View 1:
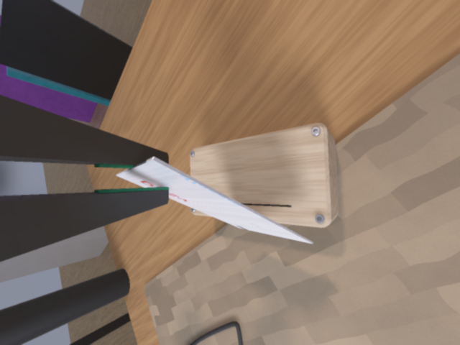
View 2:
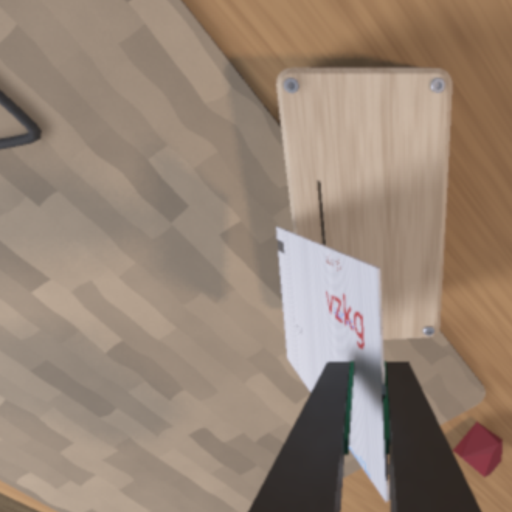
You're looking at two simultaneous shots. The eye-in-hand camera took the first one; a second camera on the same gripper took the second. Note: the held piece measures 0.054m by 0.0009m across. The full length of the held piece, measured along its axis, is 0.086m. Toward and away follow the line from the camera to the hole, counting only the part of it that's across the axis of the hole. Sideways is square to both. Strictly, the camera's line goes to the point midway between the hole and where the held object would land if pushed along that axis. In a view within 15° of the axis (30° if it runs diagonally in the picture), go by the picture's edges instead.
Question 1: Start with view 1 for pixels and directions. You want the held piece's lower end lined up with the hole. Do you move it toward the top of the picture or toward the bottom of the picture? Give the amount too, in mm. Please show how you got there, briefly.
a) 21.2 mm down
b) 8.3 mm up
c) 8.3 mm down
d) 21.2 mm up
Tip at (270, 234), hole at (252, 204)
Gap along the axis ≈ 8.5 mm
Pushed straight in, it lands at (275, 231)
Its miss has a component of 32.2 px toward the bottom of the picture
Scale that way ≈ 1.52 px/mm
Offset = 32.2 / 1.52 = 21.2 mm
So: d

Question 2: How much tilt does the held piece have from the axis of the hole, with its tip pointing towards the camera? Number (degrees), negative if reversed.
4

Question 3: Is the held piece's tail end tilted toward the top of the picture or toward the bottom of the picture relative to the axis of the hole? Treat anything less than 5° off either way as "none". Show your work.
Tip at (270, 234)
50 mm back along its center line: (206, 204)
If it were straight, that would be at (217, 261)
The difference has a component of 57.2 px toward the top of the picture
At about 2.38 px/mm, that's 57.2 / 2.38 = 24.0 mm
Its tail end leans asin(24.0 / 50) = 29° that way, so its tip points toward the bottom of the picture
So: Up

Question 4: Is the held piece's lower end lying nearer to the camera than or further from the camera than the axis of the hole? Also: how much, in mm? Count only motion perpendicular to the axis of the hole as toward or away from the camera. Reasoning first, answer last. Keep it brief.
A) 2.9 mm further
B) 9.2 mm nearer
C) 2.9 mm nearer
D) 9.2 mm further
View 1: tip at (270, 234), hole at (252, 204)
View 2: tip at (283, 294), hole at (324, 247)
Let g be the gap along the axis, d the offset away from view 1's camera, and s the offset downward in view 1
s ≈ 21.2 mm
In view 1 it looks -6.7 mm out along the axis: 0.49 g + 0.86 d - 0.14 s = -6.7
In view 2 it looks 21.7 mm out along the axis: 0.42 g - 0.74 d + 0.53 s = 21.7
Solving: g = 8.6 mm, d = -9.2 mm
So: B

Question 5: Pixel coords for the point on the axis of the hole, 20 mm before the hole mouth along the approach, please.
(237, 207)

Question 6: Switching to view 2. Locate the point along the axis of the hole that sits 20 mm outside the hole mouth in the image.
(319, 270)

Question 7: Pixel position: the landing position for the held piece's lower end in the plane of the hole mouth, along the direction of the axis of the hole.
(286, 283)

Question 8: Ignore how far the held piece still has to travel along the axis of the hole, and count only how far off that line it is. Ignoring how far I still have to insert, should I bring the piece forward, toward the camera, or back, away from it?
I should bring it forward.

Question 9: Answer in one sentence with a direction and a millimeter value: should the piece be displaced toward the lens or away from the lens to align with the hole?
It should be displaced 20.7 mm toward the lens.
